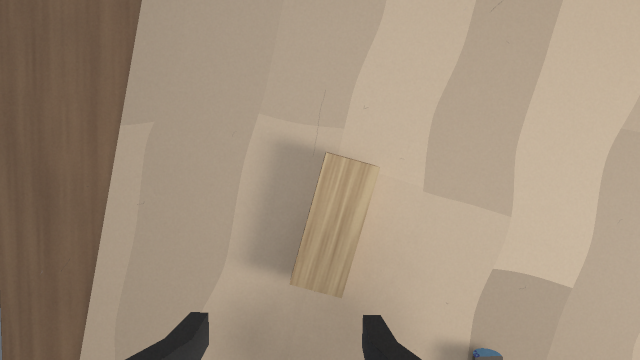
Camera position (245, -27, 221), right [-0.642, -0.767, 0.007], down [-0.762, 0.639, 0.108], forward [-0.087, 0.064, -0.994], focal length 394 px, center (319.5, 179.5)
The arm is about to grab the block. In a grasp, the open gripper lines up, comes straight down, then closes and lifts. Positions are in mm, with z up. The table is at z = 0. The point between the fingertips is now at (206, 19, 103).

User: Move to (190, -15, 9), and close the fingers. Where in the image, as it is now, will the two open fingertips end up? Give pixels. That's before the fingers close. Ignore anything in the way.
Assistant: (321, 227) and (409, 229)

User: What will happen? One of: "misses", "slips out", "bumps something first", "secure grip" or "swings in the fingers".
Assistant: bumps something first

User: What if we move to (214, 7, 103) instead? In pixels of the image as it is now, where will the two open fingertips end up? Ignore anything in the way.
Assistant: (220, 283) and (376, 285)

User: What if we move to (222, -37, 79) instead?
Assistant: (314, 166) and (446, 169)

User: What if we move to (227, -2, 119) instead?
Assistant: (199, 250) and (379, 253)

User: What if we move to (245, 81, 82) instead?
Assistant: (25, 326) and (156, 328)

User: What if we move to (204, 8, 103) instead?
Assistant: (238, 311) and (392, 314)

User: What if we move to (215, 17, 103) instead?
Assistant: (192, 302) and (347, 304)

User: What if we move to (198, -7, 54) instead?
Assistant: (297, 249) and (407, 251)

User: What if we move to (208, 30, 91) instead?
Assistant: (189, 328) and (329, 330)
